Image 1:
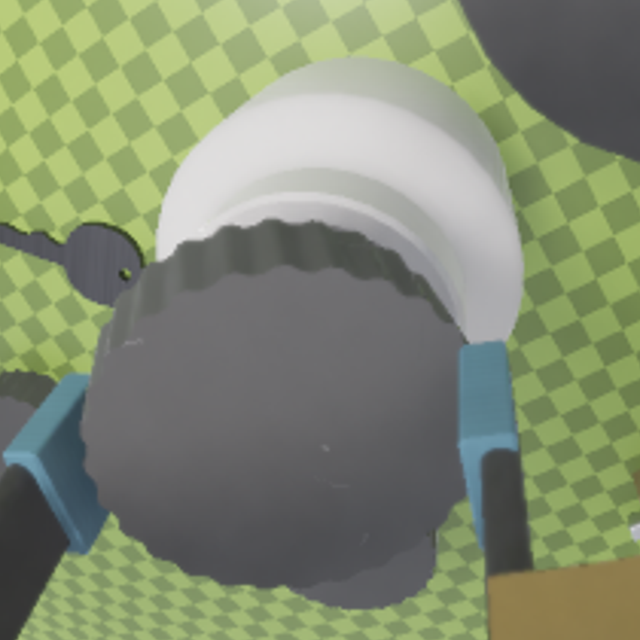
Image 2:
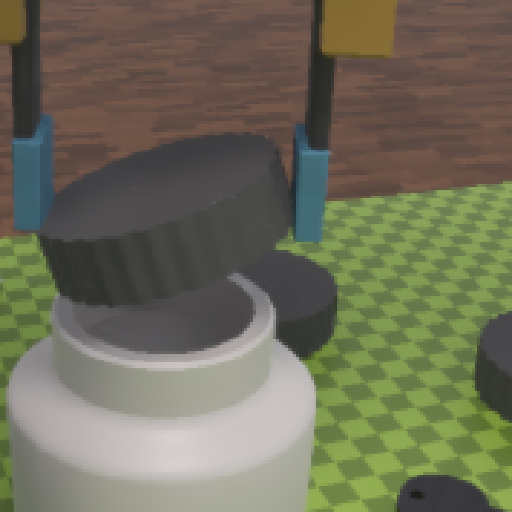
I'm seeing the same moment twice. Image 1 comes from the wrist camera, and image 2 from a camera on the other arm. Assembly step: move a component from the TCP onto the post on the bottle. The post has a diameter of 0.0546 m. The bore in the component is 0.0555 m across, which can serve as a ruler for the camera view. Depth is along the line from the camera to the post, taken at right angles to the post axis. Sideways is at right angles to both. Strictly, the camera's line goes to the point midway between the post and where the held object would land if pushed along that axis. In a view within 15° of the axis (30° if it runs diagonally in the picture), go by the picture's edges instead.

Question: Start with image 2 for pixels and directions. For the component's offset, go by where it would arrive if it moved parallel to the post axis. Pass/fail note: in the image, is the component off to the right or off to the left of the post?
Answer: Off to the right

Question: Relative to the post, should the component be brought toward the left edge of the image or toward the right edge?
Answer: It should be brought toward the left edge.

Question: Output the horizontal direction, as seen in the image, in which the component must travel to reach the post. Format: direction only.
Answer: left

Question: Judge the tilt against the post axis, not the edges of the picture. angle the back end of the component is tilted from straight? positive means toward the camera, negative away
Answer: -4°

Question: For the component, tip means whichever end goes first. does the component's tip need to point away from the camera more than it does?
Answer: yes

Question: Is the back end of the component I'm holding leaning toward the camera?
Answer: No.

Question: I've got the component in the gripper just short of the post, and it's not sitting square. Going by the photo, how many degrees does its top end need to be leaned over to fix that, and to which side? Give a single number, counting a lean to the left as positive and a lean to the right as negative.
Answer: -18°

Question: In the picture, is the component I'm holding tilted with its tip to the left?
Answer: No

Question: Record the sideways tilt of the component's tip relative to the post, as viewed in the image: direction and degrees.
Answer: Right, 18°
